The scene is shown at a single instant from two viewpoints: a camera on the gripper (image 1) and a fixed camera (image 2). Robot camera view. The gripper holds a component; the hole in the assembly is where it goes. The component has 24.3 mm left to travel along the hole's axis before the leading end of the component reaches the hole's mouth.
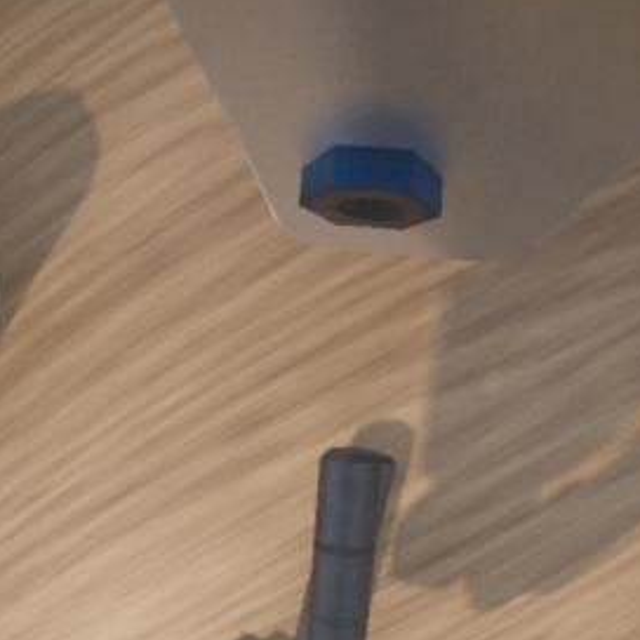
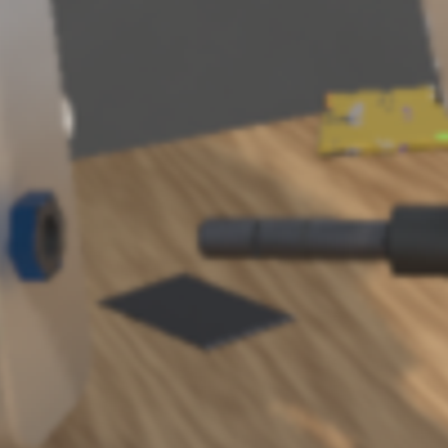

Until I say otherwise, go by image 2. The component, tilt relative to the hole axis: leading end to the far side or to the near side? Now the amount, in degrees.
0°
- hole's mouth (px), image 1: (370, 209)
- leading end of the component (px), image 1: (352, 449)
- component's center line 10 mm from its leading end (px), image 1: (344, 548)
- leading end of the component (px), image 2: (200, 238)
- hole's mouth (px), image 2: (49, 237)
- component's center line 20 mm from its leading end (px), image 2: (329, 239)
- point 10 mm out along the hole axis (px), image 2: (111, 237)
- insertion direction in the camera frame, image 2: [-0.94, -0.04, 0.34]
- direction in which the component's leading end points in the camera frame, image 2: [-0.94, -0.04, 0.34]
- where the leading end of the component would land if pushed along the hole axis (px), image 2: (50, 237)
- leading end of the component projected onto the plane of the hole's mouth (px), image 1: (371, 210)
